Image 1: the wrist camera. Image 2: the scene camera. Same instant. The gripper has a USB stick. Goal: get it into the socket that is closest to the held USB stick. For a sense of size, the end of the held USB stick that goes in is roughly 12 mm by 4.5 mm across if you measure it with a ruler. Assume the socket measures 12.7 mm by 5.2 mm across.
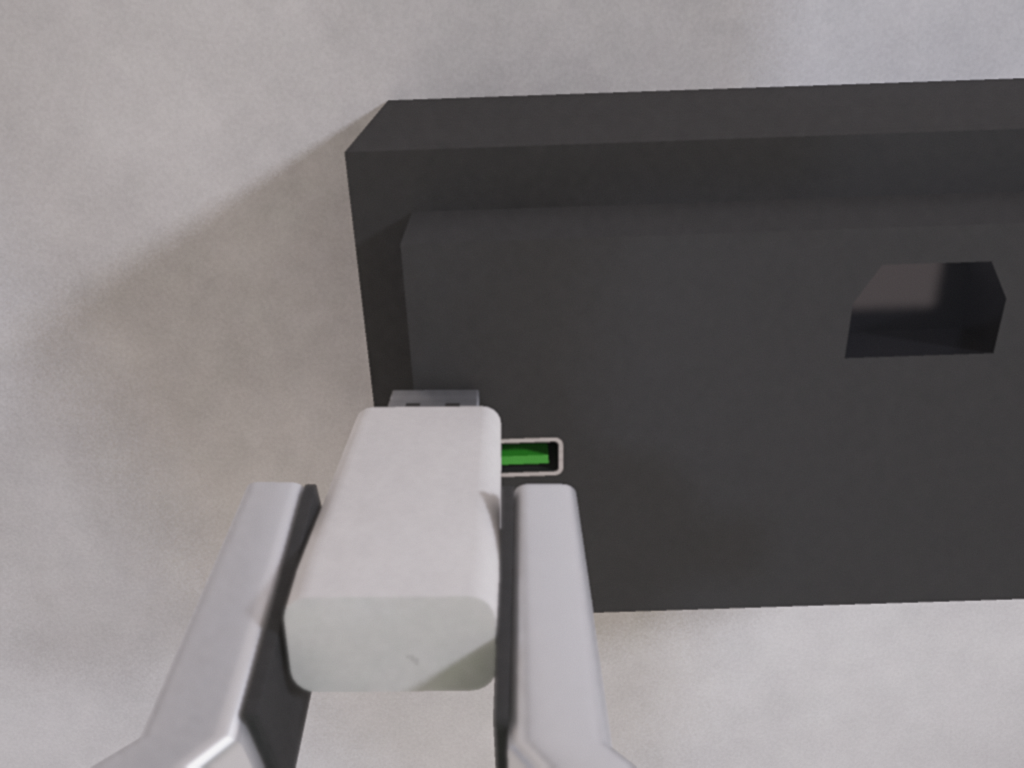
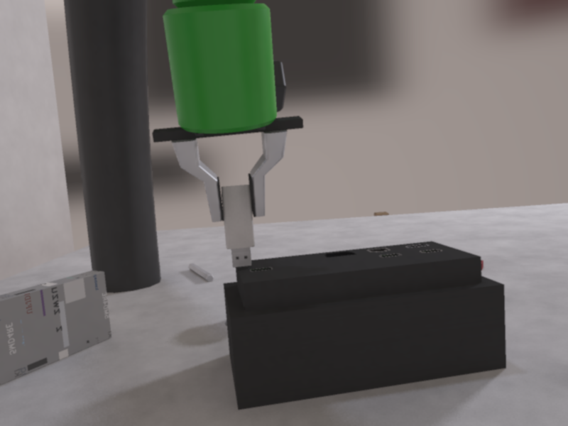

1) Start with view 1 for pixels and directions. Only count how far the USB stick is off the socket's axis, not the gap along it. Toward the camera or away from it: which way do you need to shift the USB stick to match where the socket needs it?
Away
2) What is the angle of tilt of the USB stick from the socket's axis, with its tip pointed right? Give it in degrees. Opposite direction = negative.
0
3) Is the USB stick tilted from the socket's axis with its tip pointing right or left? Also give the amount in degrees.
0 deg
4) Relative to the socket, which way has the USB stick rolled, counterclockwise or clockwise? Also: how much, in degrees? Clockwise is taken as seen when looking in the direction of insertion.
Clockwise, 2 deg
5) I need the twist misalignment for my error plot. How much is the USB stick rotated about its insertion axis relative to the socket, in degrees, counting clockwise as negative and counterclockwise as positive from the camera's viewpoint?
-2°
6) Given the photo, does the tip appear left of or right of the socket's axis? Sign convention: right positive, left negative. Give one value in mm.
-12
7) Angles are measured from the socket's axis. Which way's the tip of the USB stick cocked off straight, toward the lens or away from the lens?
Away
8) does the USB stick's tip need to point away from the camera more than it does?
no
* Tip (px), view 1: (436, 404)
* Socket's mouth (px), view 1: (515, 457)
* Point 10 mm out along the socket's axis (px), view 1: (516, 495)
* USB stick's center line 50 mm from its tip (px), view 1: (393, 635)
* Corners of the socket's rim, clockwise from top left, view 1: (471, 443), (558, 440), (559, 471), (473, 474)
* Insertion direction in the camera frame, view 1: [-0.01, -0.44, 0.90]
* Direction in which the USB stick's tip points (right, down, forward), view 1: [-0.01, -0.38, 0.93]
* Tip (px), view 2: (242, 266)
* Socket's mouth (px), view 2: (261, 269)
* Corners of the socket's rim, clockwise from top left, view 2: (250, 269), (270, 267), (271, 269), (251, 271)
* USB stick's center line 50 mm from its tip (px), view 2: (235, 187)
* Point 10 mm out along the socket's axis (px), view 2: (259, 253)
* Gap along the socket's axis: 1 mm
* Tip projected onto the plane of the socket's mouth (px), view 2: (242, 268)
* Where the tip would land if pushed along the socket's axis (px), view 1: (436, 400)
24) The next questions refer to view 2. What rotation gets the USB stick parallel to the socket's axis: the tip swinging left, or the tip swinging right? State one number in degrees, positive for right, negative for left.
0
